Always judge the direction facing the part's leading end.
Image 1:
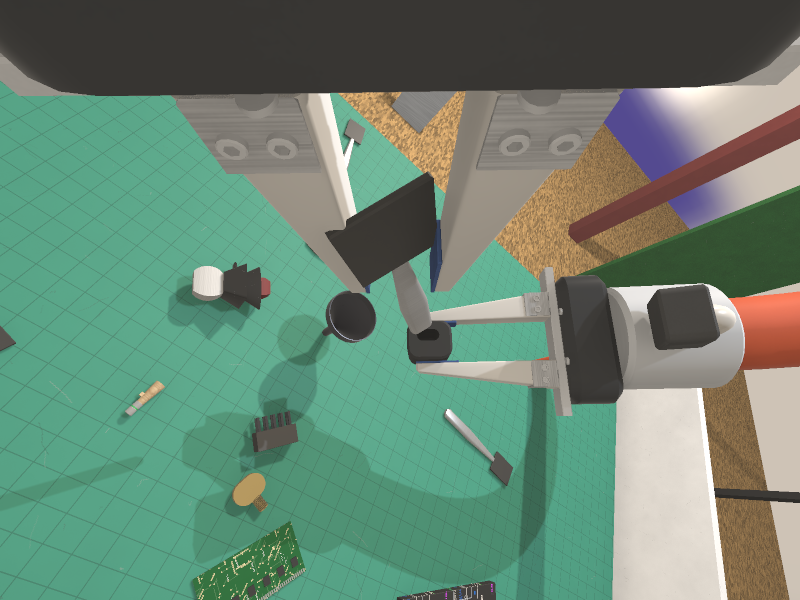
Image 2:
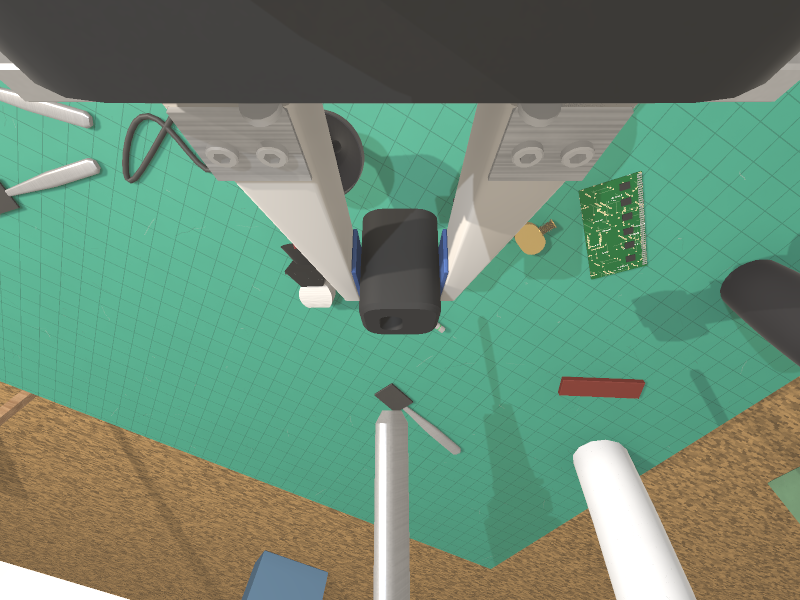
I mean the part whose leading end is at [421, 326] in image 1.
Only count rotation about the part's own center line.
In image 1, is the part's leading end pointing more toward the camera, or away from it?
Away
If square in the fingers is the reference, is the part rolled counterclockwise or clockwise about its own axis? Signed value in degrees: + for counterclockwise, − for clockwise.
-30
